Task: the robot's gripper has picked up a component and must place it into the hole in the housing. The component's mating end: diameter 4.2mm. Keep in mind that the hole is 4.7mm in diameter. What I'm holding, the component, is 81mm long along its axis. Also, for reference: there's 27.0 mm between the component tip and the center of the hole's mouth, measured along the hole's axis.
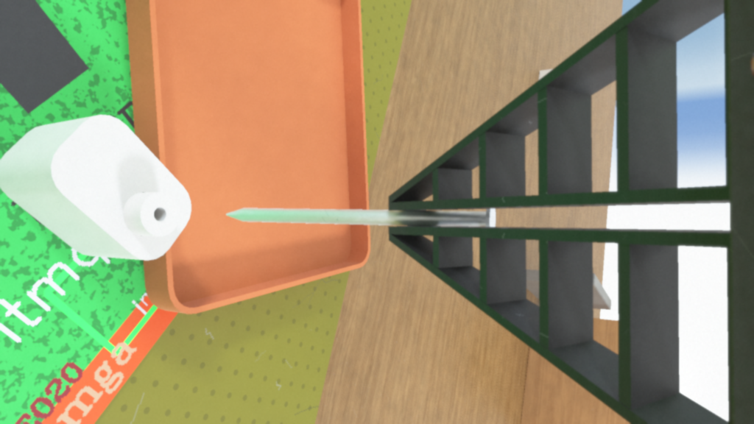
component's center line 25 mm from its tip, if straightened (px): [287, 214]
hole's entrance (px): [160, 214]
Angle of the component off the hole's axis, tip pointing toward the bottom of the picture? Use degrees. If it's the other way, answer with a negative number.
-0.9
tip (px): [226, 214]
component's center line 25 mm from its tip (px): [298, 215]
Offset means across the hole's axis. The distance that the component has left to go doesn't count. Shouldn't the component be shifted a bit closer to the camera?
Yes
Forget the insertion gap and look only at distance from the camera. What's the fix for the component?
Move it toward the camera.
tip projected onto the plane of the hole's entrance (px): [171, 214]
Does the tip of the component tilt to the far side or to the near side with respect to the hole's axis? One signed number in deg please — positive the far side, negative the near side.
-11.6
